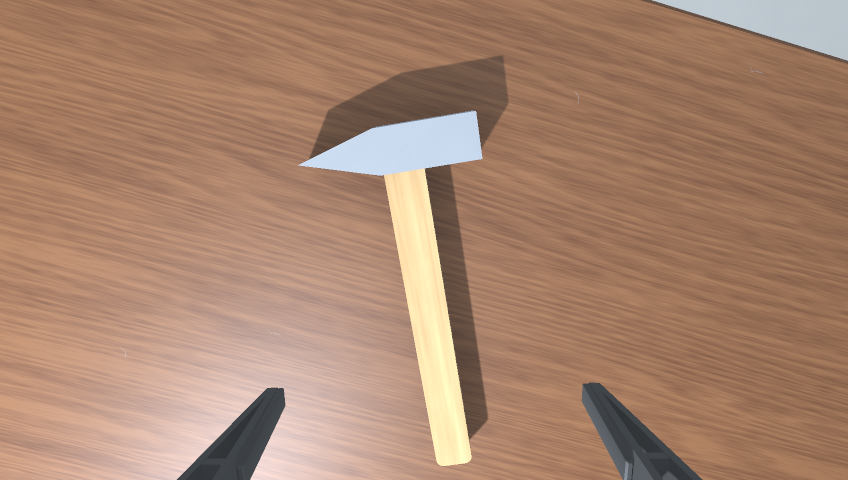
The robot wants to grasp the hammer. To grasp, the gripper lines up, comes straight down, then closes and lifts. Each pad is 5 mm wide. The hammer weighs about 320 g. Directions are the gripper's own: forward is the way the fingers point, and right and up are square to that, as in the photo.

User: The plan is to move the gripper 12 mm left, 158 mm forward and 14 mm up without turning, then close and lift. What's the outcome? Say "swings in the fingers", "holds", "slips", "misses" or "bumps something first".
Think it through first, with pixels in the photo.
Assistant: Open fingertips: (341, 209) and (473, 207)
Their height above the table: 5 mm
Way in: clear.
The fingers overlap it by 12 mm from their tips.
Width at the pads: 20 mm
Once gripped, the pads press on it about 5° from head-on.
Weight: about 320 g
Center of mass: (409, 167), 22 mm horizontally from the middle of where it's gripped
The pads can hold that.
Answer: holds

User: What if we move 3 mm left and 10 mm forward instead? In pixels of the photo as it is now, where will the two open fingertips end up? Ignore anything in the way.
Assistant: (285, 375) and (560, 371)

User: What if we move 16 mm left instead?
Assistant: (217, 397) and (513, 393)

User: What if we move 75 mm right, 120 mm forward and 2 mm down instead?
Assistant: (516, 255) and (667, 253)
